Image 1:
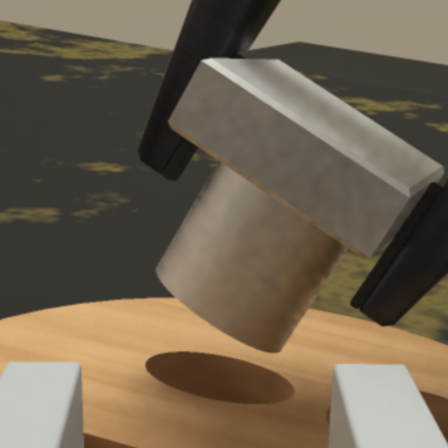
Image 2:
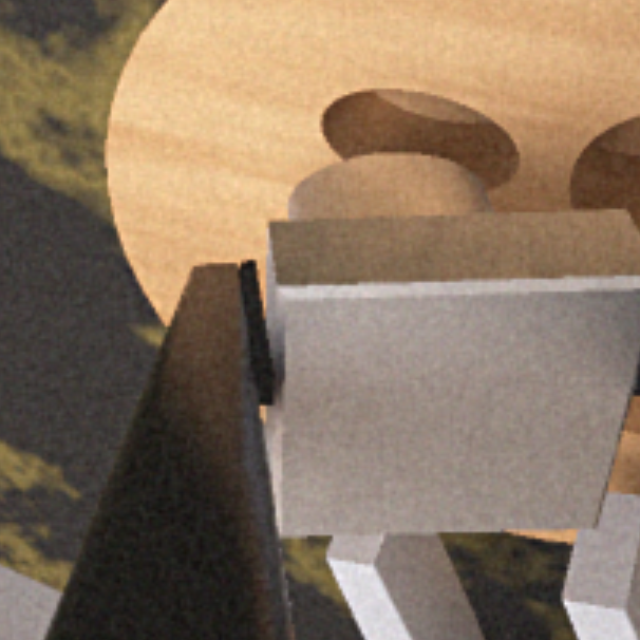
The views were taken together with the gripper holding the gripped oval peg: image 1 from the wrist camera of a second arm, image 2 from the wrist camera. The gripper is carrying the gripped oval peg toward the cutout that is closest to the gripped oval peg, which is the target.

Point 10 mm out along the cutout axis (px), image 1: (223, 331)
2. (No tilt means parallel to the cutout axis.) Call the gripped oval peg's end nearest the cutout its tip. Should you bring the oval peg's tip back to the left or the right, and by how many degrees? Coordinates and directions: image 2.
The right, 22°
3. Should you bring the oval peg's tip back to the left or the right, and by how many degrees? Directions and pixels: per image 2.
The right, 22°
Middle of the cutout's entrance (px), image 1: (218, 376)
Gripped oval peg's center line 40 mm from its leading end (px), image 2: (444, 398)
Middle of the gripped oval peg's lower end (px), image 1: (218, 308)
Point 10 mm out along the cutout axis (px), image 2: (401, 182)
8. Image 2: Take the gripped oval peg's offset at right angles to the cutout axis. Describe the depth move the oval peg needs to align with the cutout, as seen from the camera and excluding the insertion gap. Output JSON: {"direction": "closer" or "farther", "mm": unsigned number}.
{"direction": "closer", "mm": 0.7}
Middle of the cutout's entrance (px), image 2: (417, 142)
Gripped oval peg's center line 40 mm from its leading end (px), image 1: (324, 135)
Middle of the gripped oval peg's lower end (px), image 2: (386, 203)
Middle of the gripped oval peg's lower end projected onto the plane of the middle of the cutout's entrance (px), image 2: (409, 143)
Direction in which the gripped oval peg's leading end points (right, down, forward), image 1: [-0.49, 0.80, 0.34]
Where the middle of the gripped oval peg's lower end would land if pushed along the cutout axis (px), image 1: (212, 376)
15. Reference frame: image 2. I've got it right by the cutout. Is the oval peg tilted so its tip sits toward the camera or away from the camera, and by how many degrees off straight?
Tip away from the camera, 12°
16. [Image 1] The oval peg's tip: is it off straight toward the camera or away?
Away, by 2°.
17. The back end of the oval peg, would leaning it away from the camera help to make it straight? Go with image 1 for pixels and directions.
Yes
